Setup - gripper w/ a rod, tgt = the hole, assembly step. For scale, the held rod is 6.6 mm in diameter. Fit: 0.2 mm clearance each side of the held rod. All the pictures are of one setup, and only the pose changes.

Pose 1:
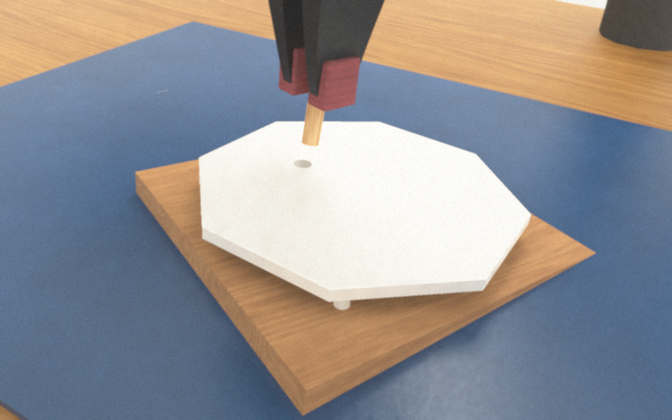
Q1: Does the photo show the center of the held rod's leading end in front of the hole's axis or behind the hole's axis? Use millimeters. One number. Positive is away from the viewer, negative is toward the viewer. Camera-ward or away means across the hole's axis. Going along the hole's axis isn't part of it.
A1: 0

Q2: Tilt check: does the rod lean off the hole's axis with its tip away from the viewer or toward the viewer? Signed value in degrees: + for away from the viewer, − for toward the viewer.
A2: -8
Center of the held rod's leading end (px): x=310, y=143
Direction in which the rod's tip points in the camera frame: [-0.17, 0.91, 0.39]

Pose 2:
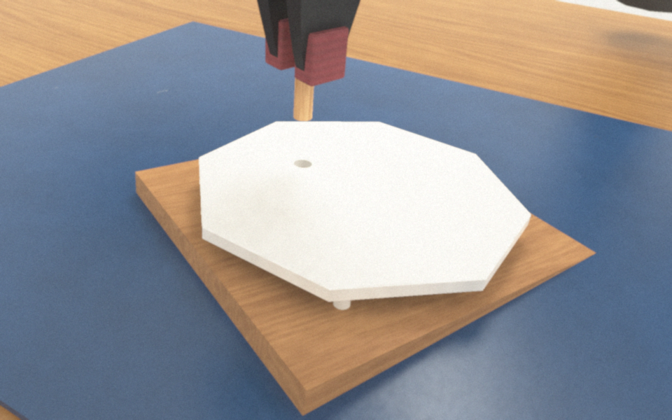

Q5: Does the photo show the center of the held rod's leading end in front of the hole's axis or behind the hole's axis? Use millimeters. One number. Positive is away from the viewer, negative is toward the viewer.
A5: -2

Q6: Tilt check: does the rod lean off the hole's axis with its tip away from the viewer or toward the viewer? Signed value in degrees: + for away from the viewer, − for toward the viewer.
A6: 3
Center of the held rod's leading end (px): x=302, y=117
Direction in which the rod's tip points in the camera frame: [-0.08, 0.82, 0.57]

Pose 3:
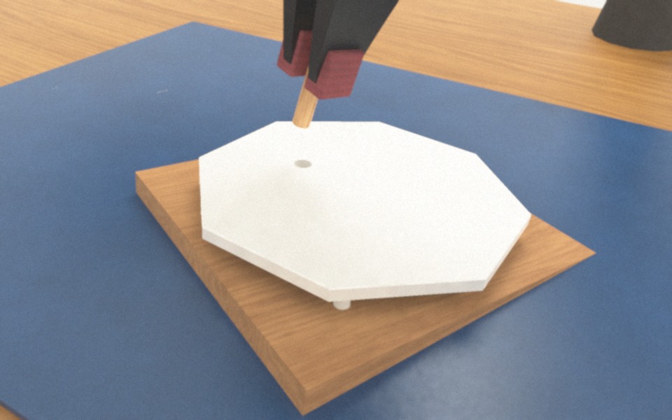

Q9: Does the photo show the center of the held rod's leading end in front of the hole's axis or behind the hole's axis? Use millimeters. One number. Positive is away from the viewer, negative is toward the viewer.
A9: 4

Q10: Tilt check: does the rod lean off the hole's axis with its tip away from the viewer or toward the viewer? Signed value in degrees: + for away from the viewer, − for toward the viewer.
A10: 4
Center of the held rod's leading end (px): x=300, y=123
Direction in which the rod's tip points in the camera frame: [-0.29, 0.78, 0.55]

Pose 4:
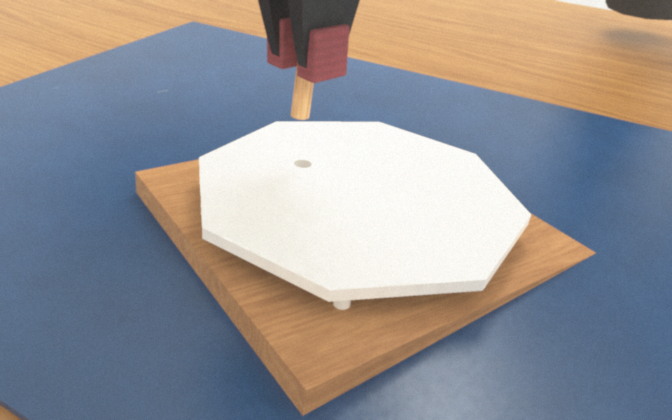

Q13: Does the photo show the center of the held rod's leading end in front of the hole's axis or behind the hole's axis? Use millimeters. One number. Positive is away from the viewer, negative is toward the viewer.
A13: 0

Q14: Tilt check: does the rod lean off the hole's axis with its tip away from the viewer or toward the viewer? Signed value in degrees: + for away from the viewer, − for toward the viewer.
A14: 0
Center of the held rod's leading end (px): x=299, y=115
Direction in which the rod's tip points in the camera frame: [-0.15, 0.85, 0.51]

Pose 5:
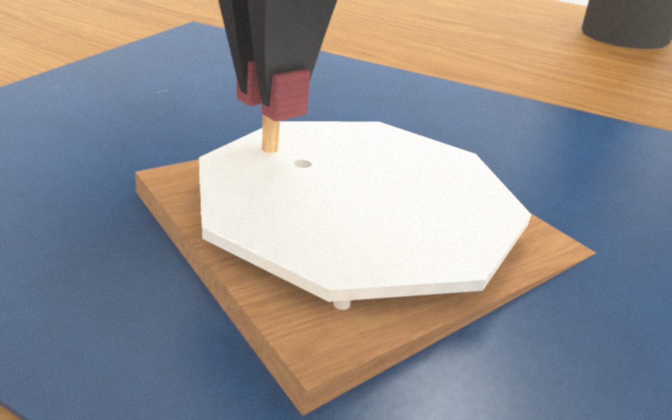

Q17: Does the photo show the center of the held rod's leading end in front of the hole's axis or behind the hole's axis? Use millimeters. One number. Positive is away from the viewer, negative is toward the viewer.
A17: 10

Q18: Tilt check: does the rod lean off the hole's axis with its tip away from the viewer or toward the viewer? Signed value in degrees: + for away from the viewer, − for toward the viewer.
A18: -1
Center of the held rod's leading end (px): x=270, y=149
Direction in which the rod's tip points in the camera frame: [-0.11, 0.86, 0.50]

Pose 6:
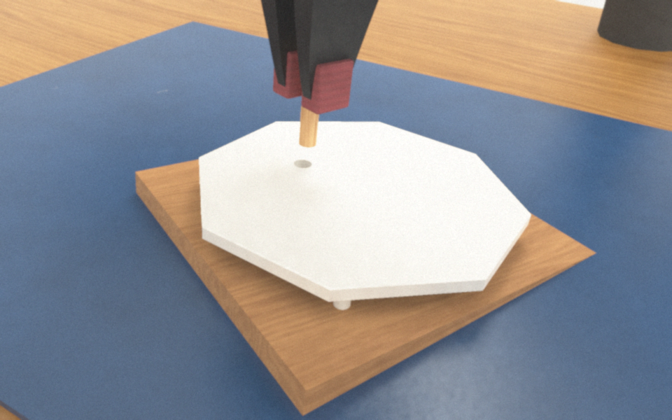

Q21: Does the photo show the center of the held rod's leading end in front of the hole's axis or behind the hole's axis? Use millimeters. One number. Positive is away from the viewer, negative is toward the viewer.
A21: 1

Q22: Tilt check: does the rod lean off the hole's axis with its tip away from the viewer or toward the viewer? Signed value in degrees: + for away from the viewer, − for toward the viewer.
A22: 0
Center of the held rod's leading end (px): x=307, y=143
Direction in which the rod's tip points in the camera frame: [-0.10, 0.85, 0.52]

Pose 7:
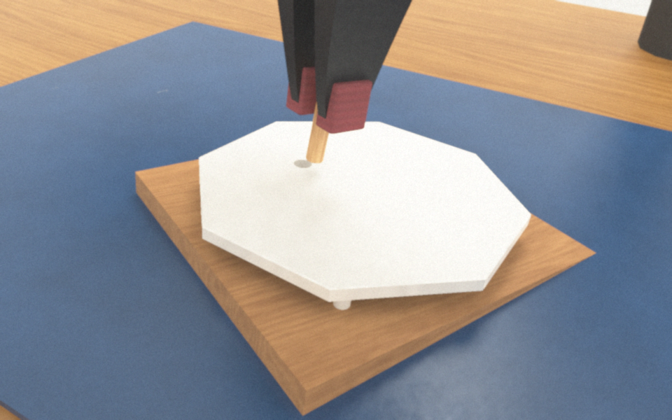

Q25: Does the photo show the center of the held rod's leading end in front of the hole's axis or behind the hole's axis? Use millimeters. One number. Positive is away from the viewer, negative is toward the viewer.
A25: -4

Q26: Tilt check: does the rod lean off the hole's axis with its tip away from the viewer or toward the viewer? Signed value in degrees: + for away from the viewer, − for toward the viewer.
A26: 5
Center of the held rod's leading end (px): x=314, y=158
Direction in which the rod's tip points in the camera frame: [-0.20, 0.78, 0.59]

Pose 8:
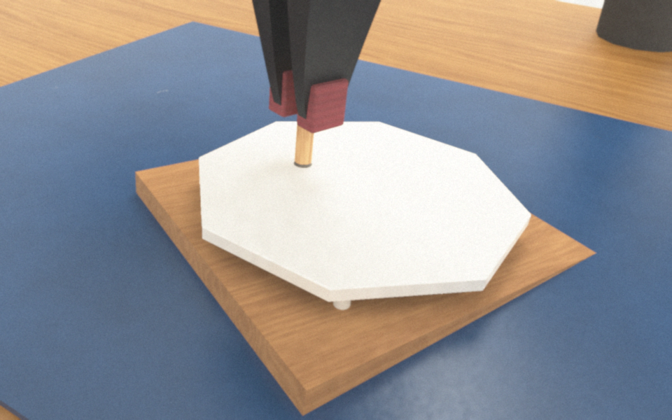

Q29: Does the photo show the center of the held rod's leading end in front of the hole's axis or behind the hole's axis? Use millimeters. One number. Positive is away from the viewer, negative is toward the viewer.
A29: 0

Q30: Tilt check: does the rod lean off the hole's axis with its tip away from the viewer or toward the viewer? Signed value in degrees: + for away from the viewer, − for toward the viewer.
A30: 0
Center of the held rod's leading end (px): x=303, y=160
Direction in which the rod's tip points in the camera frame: [-0.10, 0.85, 0.52]
